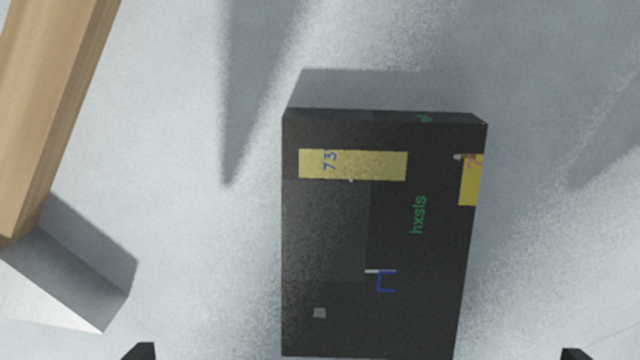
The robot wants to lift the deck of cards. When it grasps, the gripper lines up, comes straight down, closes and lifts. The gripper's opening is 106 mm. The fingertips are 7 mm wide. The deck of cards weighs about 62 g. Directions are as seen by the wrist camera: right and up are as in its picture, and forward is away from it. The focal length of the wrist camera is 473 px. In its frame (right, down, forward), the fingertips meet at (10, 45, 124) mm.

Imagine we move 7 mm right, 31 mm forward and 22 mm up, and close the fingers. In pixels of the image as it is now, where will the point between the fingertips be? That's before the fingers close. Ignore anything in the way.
(370, 250)

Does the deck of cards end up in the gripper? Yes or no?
Yes

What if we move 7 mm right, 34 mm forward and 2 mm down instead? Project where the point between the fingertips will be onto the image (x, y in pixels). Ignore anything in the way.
(368, 322)

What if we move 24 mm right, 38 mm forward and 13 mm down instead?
(419, 350)
